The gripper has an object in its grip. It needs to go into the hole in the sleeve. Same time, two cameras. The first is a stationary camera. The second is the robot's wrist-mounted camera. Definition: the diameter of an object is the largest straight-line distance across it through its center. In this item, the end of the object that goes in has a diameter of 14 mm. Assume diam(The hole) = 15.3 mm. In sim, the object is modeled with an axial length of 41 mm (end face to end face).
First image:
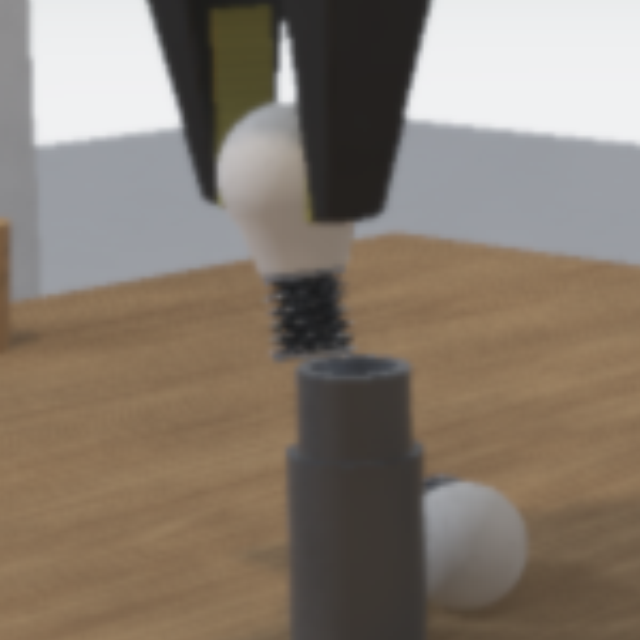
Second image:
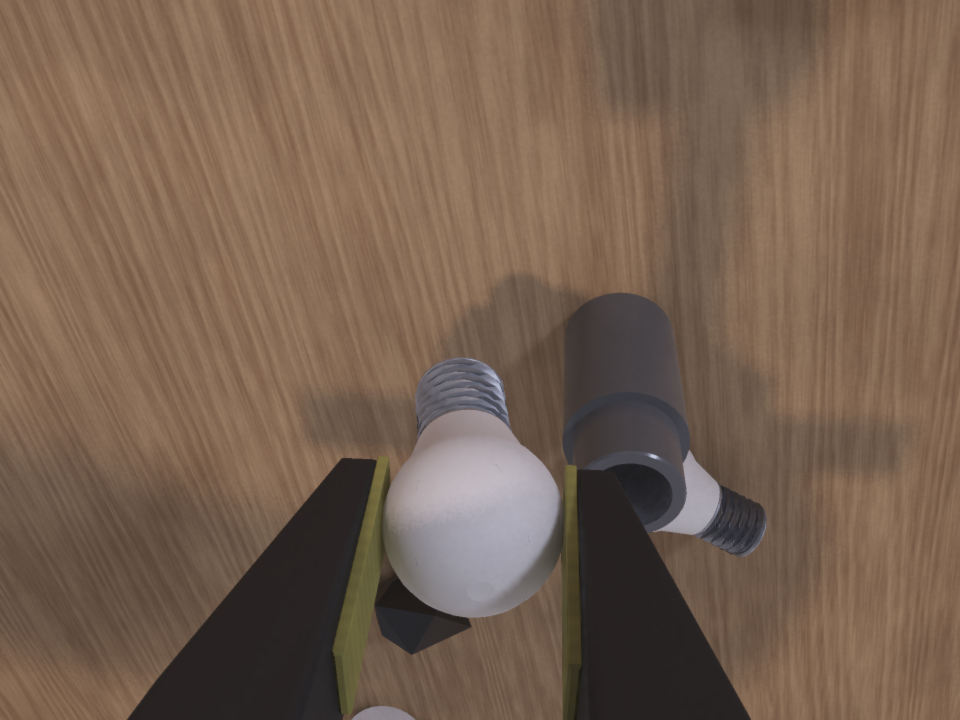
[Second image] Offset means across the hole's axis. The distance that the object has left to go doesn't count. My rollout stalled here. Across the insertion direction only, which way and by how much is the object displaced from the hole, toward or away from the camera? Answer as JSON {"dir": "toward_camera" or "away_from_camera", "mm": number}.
{"dir": "toward_camera", "mm": 29.1}
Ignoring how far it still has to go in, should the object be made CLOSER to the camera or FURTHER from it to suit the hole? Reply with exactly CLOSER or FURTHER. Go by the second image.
FURTHER
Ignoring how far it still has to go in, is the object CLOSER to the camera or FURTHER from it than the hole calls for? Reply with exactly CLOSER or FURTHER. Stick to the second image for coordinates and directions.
CLOSER
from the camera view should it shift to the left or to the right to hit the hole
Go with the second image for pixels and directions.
to the right
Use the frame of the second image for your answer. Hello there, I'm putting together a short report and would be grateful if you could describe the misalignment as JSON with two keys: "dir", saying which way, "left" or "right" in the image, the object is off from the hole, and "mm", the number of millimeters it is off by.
{"dir": "left", "mm": 28.8}
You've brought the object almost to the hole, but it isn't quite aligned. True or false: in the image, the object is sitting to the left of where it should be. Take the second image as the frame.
True
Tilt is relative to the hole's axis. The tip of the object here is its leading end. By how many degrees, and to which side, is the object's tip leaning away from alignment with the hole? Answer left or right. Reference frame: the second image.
9 degrees, left
